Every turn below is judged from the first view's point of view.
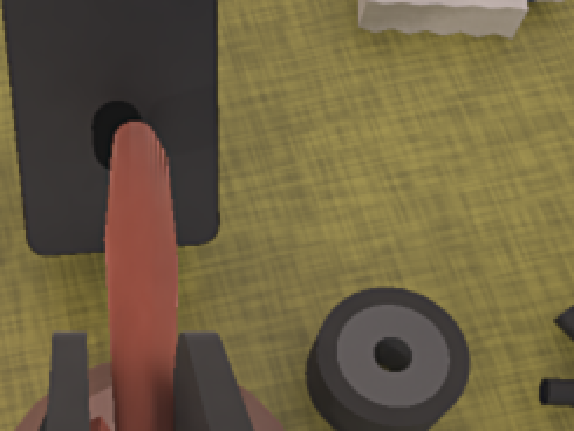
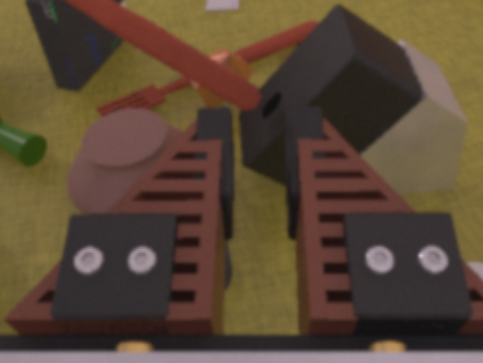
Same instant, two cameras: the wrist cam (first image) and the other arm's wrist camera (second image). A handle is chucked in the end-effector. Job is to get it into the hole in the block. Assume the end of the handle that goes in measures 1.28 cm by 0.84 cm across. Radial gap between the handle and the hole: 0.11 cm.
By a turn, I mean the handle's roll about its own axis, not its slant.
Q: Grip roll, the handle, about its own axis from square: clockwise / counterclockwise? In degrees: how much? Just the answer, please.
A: Counterclockwise, 32°

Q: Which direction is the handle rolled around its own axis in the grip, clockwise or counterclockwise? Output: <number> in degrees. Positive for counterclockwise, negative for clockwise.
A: +32
